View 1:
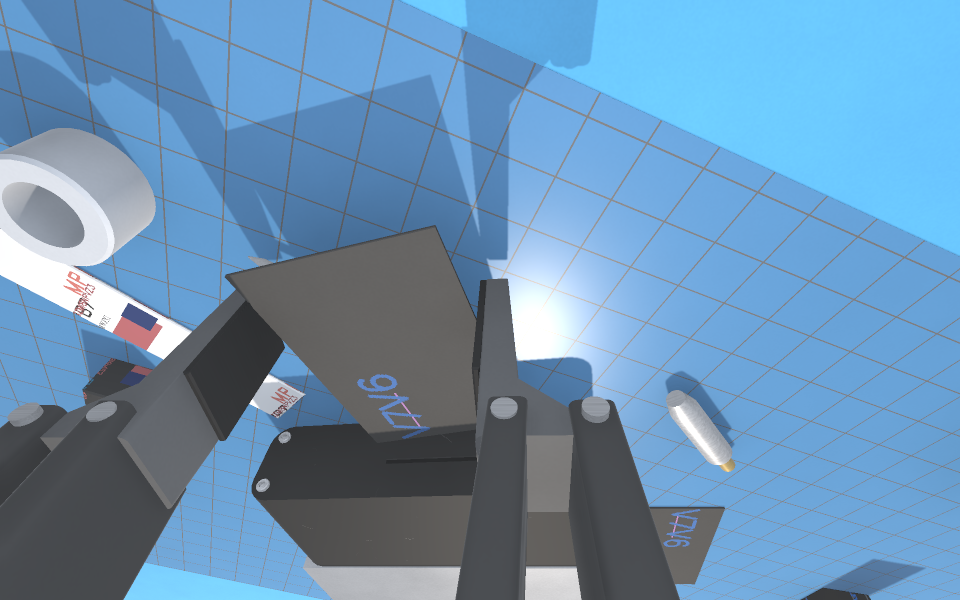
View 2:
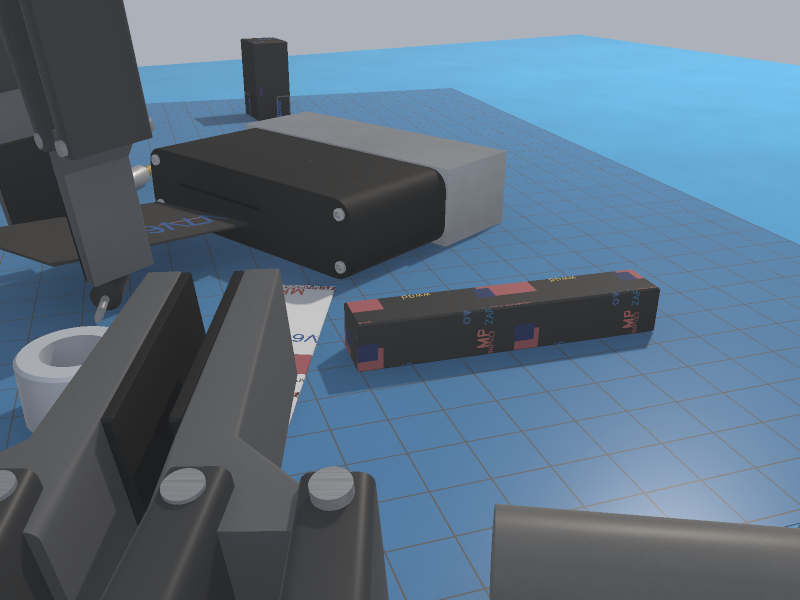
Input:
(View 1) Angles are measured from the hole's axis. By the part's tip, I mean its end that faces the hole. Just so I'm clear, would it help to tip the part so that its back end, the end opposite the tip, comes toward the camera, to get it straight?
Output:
No
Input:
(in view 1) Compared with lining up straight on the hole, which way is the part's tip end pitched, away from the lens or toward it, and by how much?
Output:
Away from the lens, 4°
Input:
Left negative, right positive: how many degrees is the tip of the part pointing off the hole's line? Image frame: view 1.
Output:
8°
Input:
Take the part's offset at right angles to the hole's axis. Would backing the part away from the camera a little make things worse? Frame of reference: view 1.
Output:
Yes
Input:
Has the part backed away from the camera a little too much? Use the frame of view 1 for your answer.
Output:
Yes
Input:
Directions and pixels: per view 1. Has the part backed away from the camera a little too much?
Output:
Yes
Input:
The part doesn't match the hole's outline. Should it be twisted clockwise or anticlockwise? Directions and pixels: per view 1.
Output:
clockwise
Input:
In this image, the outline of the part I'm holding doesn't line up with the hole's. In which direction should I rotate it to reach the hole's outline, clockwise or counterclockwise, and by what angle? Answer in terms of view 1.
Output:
Clockwise, 2°.
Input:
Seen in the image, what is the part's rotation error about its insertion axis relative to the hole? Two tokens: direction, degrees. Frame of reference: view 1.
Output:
anticlockwise 2
